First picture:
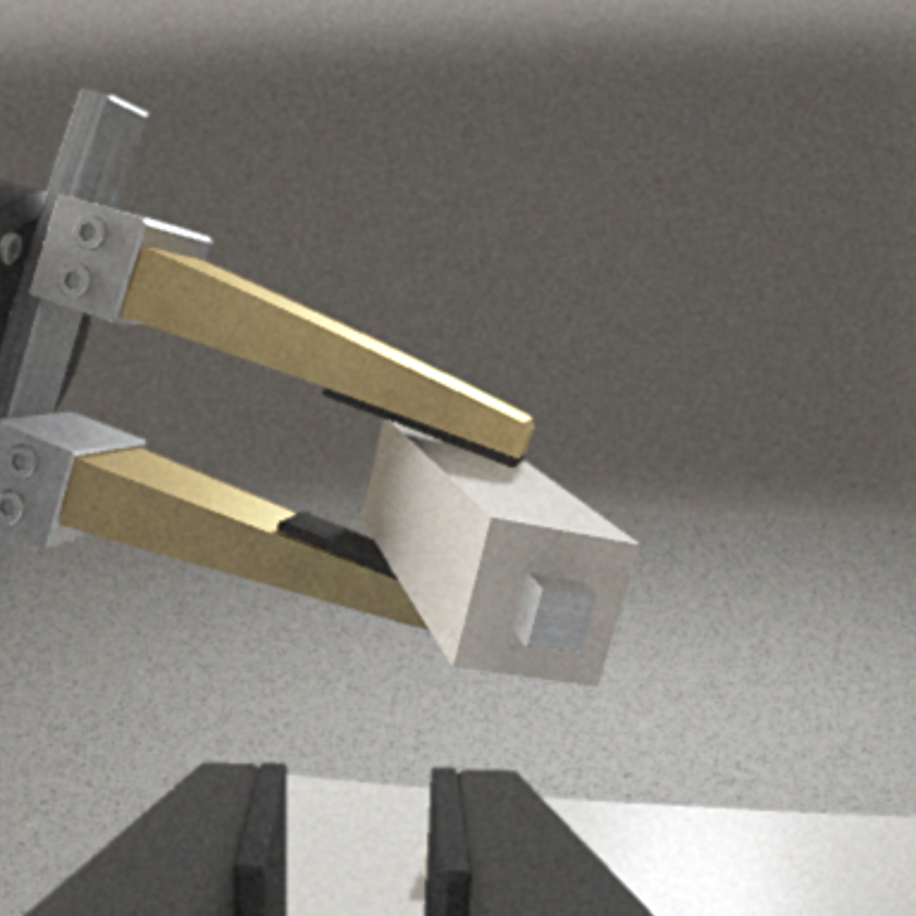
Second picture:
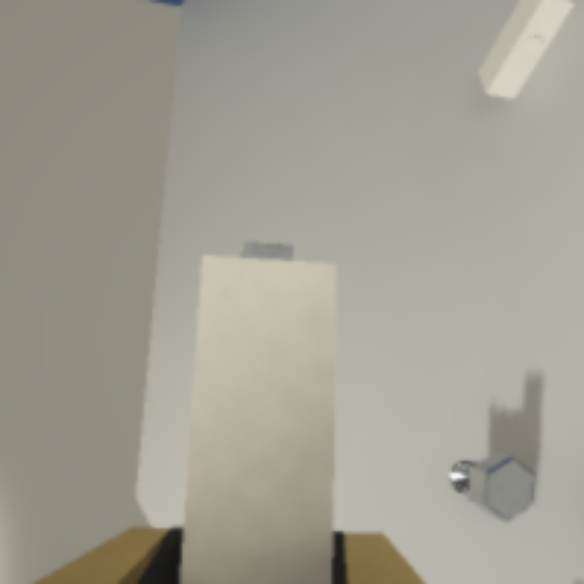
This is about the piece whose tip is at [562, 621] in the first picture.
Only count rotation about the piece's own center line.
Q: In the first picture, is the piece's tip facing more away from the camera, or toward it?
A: Toward
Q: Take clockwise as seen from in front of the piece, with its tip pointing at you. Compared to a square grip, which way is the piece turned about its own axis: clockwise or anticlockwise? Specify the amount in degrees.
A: 7.0° anticlockwise
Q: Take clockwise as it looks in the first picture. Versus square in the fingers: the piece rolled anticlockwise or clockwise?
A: Anticlockwise
